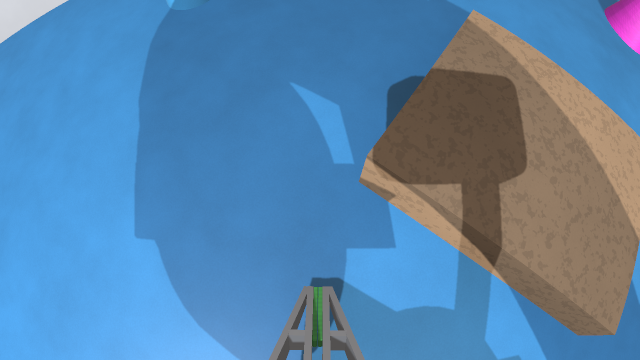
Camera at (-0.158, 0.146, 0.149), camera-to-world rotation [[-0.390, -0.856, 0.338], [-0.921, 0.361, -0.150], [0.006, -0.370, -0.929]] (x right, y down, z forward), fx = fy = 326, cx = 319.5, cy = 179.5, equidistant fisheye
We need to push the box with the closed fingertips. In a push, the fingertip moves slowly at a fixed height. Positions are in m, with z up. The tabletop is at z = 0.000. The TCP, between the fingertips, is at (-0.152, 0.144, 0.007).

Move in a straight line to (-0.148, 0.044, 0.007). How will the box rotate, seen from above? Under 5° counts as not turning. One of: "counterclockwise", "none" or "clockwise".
none

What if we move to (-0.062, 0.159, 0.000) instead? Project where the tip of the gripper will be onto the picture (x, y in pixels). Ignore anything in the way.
(226, 138)
